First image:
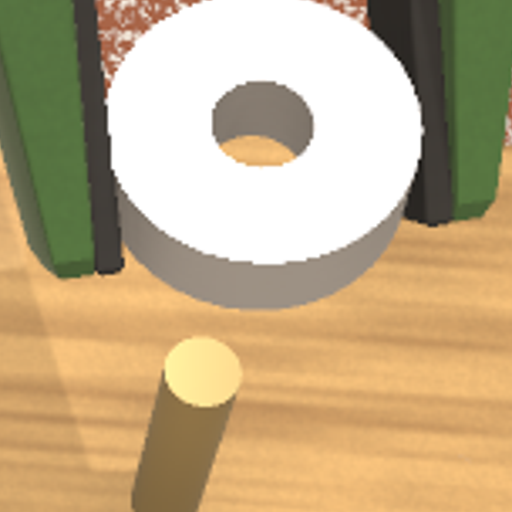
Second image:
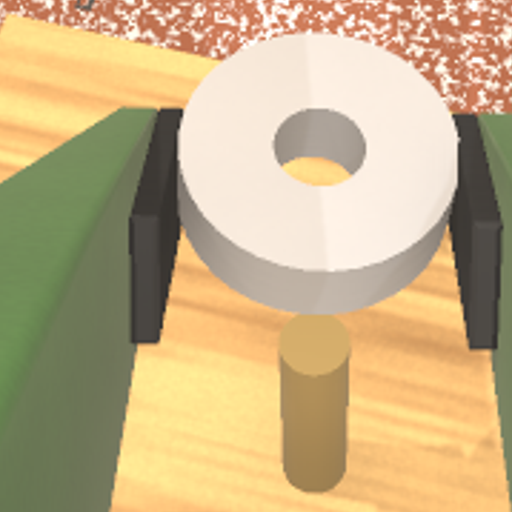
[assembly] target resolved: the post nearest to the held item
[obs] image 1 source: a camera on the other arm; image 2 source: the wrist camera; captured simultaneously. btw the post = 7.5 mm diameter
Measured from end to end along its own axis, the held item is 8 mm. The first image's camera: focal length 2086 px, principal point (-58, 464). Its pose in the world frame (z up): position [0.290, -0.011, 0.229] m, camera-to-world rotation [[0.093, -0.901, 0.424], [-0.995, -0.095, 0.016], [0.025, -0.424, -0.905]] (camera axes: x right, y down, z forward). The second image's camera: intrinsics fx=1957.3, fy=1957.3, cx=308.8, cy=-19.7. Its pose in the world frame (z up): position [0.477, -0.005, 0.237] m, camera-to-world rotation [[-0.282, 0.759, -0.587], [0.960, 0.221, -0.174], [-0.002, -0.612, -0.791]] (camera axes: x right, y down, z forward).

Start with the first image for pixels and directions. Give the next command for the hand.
Tilt the held item's tail end 4° right and 2° farther from the camera, pivoting on its bottom. Move the held item 0.6 mm right and 1.2 mm closer to the camera. Then push it straight on.
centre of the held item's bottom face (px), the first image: (253, 178)
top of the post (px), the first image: (203, 371)
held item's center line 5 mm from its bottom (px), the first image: (258, 145)
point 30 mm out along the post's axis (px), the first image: (252, 202)
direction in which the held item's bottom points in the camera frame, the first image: [0.05, 0.41, 0.91]
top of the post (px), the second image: (314, 342)
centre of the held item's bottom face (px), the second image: (313, 194)
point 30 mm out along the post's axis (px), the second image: (314, 191)
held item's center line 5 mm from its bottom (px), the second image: (317, 165)
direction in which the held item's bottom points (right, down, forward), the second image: [-0.07, 0.61, 0.79]
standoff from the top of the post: 31.7 mm
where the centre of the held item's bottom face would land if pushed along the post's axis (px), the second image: (313, 354)
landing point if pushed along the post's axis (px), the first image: (200, 359)
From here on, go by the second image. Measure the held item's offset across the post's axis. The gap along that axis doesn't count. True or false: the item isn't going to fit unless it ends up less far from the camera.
False
